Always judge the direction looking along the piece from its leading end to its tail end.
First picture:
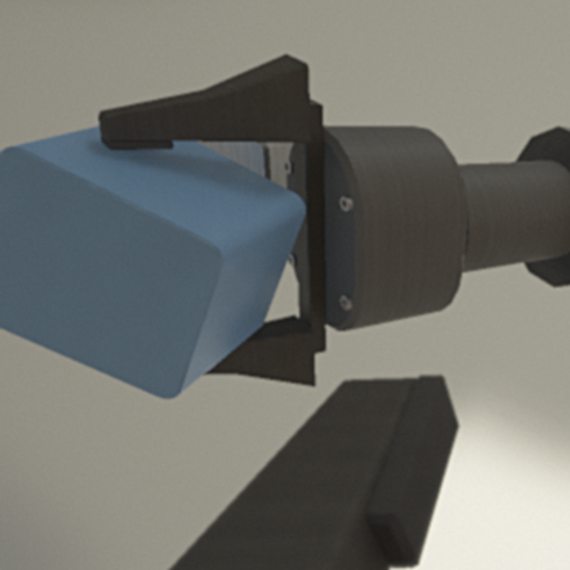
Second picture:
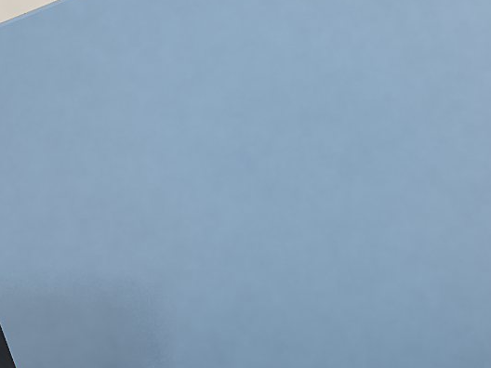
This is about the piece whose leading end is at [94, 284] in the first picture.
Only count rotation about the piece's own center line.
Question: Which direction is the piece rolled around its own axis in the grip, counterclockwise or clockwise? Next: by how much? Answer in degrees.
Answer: Clockwise, 19°

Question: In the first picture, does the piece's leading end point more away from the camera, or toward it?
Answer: Toward
